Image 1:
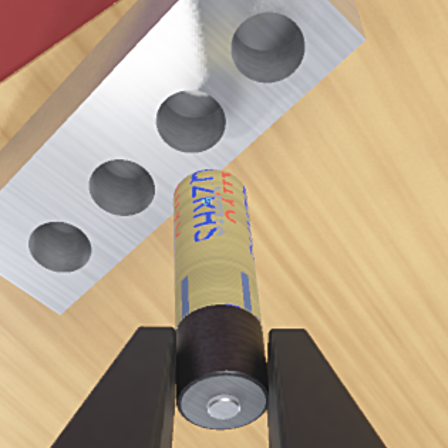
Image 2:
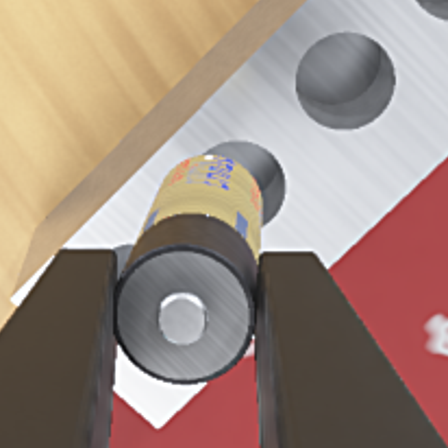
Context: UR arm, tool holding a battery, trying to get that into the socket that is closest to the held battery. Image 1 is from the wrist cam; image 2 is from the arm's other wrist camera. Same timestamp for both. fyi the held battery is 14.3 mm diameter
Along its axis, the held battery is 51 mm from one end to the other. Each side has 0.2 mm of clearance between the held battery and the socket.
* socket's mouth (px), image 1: (190, 122)
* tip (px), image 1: (210, 197)
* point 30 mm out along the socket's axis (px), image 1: (184, 199)
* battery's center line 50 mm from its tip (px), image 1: (223, 403)
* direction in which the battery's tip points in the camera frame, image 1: [-0.05, -0.69, 0.72]
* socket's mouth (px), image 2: (237, 187)
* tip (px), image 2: (209, 206)
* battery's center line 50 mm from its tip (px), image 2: (182, 316)
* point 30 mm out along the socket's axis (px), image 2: (244, 257)
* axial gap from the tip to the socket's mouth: 22.5 mm
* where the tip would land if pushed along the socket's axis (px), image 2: (207, 159)
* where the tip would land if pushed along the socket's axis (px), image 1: (212, 140)
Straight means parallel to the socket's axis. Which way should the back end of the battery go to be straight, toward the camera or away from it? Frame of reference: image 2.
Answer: Away from the camera, by 6°.
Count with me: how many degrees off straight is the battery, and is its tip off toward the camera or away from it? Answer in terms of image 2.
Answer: 6 degrees, away from the camera.
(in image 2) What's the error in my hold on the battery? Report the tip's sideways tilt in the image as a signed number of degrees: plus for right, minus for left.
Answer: 3°
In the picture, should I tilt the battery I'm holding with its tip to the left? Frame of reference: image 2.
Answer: Yes
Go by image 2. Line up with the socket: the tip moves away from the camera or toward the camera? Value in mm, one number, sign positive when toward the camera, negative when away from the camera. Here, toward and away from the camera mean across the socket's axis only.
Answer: -4.7
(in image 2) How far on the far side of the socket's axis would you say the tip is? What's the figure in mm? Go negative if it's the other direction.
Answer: -4.7
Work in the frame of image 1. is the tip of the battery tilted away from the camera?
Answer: no
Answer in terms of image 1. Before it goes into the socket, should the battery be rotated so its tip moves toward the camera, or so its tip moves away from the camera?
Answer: It should be rotated so its tip moves away from the camera.
